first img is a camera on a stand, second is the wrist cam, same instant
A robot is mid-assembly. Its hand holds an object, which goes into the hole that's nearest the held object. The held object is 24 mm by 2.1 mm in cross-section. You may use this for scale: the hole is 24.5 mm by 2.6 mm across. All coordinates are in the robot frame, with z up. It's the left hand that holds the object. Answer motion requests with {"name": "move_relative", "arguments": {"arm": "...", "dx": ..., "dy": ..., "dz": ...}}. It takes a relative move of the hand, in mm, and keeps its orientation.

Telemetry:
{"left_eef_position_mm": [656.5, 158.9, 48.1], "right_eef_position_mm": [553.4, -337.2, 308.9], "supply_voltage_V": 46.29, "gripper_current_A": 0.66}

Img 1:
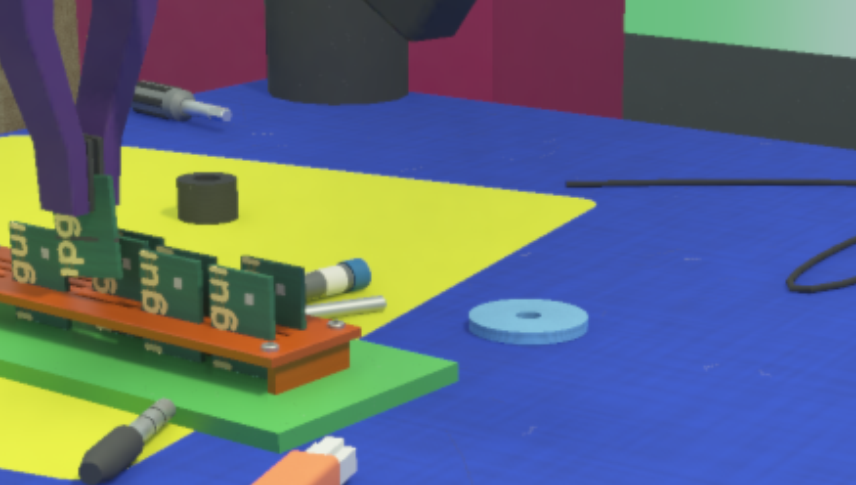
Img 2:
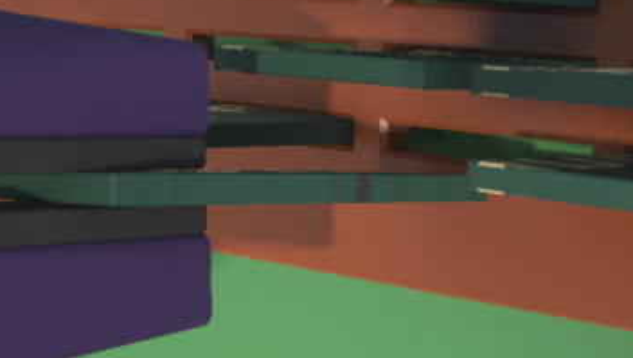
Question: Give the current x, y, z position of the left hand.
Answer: [656.5, 158.9, 48.1]
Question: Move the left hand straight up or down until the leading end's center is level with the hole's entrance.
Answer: {"name": "move_relative", "arguments": {"arm": "left", "dx": 0.0, "dy": 0.0, "dz": -7.8}}
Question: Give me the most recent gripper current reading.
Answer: 0.66 A
